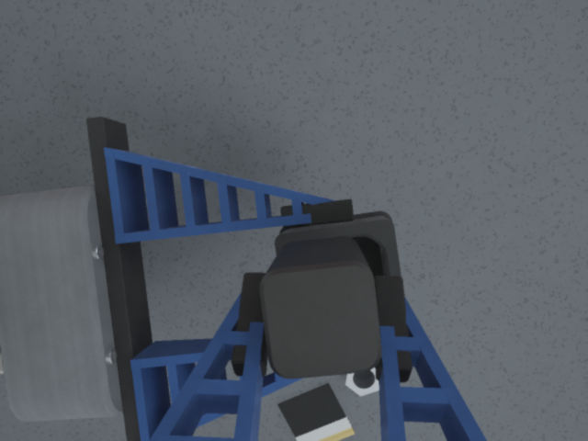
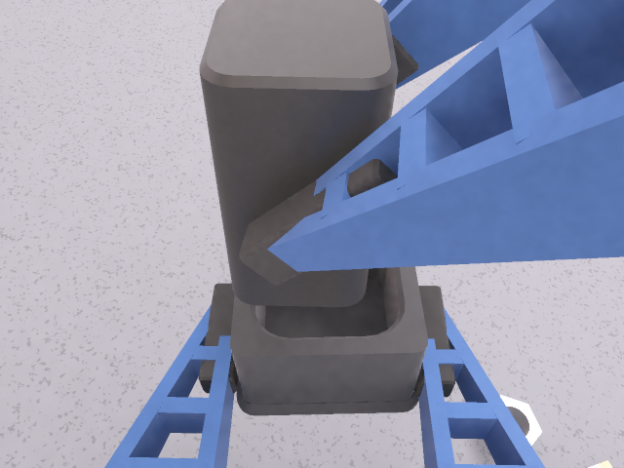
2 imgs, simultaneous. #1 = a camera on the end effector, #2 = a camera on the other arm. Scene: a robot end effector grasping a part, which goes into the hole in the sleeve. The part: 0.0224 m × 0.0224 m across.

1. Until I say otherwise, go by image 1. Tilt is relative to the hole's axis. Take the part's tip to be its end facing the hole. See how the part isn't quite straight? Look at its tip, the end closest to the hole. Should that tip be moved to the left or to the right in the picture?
Right
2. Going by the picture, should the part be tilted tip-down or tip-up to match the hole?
tip-down
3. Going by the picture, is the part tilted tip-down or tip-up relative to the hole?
tip-up
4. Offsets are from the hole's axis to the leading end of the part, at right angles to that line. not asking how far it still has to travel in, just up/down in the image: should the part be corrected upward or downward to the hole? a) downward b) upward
a
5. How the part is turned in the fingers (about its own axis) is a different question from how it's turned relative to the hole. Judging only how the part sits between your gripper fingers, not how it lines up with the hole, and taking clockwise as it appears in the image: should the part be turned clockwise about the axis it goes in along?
Yes
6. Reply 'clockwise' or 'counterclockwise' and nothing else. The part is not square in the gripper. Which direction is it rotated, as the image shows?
counterclockwise
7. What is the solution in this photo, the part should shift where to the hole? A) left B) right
B
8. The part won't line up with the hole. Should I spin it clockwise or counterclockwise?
Spin it 2° counterclockwise.
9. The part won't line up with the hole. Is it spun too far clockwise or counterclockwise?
It's spun 2° too far clockwise.
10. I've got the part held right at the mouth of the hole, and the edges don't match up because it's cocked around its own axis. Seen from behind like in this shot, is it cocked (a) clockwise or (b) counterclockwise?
a
